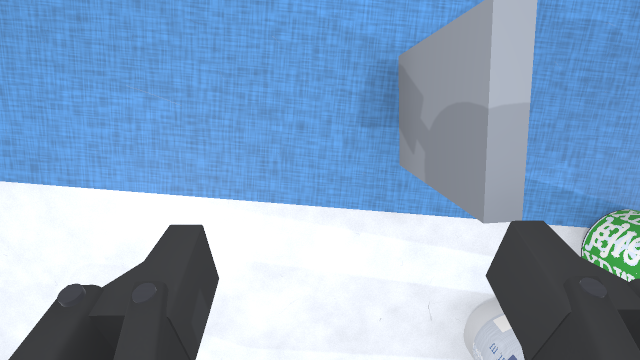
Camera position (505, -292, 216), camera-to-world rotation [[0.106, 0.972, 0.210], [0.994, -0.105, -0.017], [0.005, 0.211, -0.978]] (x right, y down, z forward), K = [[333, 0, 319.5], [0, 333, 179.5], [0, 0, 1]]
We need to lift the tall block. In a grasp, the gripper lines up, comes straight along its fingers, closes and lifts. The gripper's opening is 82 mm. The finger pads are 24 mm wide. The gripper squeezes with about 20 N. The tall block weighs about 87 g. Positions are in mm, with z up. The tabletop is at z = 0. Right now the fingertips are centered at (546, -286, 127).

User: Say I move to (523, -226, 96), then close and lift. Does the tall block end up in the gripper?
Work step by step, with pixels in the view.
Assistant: Open fingertips: (390, 139) and (616, 137)
Their height above the table: 96 mm
Way in: clear.
The fingers overlap it by 26 mm from their tips.
Width at the pads: 14 mm
Once gripped, the pads press on it head-on.
Weight: about 87 g
Center of mass: (441, 113)
The pads can hold that.
Answer: Yes

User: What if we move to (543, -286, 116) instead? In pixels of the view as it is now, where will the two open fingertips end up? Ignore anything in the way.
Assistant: (220, 227) and (478, 224)

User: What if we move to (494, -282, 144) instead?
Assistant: (159, 50) and (560, 47)

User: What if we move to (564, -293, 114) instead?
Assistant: (213, 287) and (455, 284)
